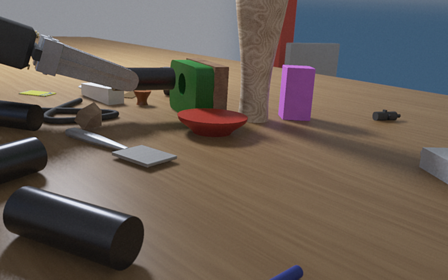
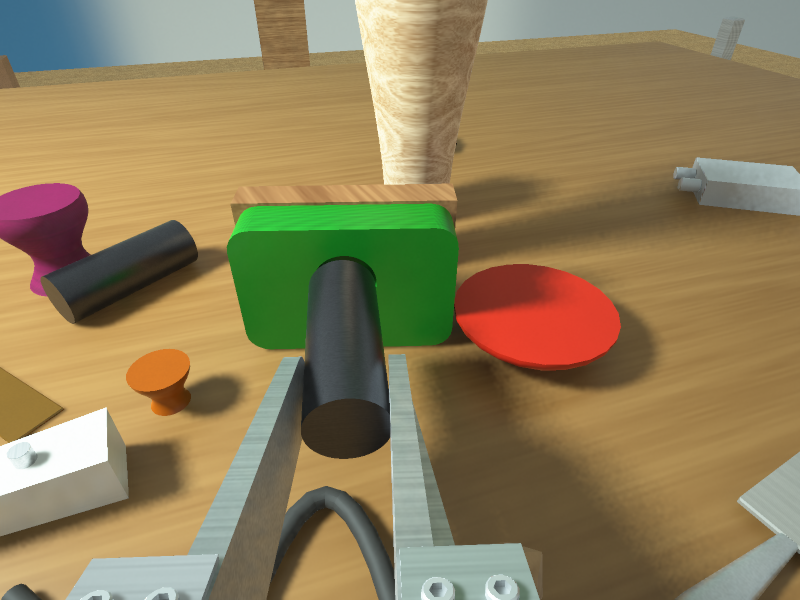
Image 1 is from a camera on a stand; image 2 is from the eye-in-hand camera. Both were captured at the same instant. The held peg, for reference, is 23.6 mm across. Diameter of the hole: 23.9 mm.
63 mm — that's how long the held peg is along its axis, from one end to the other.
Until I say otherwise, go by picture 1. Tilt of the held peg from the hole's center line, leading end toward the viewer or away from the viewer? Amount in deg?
Away, 4.2°
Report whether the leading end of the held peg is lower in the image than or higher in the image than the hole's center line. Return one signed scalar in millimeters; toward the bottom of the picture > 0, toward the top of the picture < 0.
-5.9
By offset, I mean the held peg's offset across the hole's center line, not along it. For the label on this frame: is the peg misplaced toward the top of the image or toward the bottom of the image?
Top
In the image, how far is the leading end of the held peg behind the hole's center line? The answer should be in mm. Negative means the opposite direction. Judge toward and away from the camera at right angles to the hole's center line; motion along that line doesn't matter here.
-0.8
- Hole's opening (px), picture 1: (181, 84)
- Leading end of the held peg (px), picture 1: (171, 78)
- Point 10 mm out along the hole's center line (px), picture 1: (173, 84)
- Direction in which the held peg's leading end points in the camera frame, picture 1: [0.88, -0.07, 0.48]
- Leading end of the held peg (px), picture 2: (342, 288)
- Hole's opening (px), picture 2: (345, 282)
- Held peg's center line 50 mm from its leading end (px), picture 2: (346, 392)
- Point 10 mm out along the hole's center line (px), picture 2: (343, 298)
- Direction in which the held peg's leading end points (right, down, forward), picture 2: [-0.11, -0.60, 0.80]
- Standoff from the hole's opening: 12.0 mm
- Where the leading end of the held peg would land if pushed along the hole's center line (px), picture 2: (344, 269)
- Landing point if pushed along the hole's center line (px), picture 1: (182, 78)
